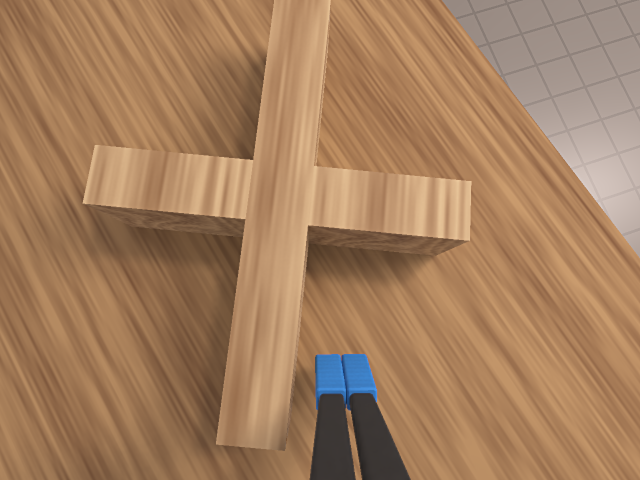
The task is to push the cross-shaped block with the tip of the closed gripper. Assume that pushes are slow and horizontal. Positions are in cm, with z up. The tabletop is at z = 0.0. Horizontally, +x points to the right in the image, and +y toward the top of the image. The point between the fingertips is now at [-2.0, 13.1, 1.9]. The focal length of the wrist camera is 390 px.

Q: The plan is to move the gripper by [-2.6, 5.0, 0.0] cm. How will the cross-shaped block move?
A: It slides, and turns clockwise by about 15° (seen from above).

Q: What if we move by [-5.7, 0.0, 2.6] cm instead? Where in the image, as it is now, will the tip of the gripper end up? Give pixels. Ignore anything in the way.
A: [139, 376]

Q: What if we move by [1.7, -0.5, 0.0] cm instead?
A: [391, 378]

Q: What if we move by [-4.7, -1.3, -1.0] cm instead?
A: [207, 397]

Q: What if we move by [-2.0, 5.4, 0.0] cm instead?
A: [285, 210]

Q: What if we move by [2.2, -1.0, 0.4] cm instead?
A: [408, 395]
